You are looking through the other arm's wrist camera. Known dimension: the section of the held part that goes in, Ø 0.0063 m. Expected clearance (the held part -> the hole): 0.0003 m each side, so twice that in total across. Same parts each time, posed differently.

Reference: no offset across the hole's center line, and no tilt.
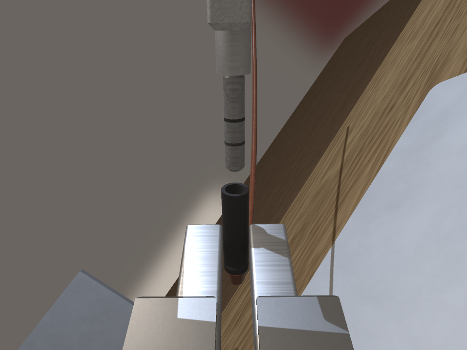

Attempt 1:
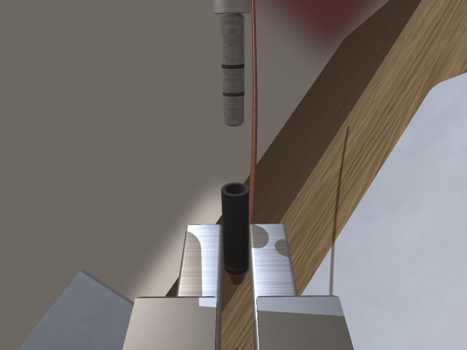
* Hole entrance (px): (235, 189)

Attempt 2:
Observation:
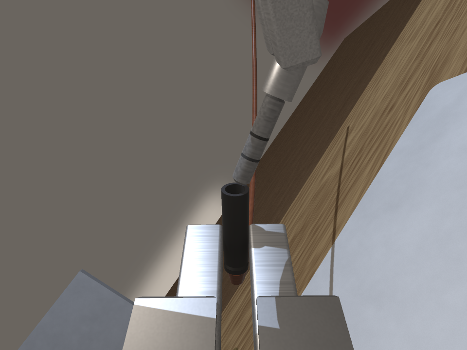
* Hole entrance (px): (235, 189)
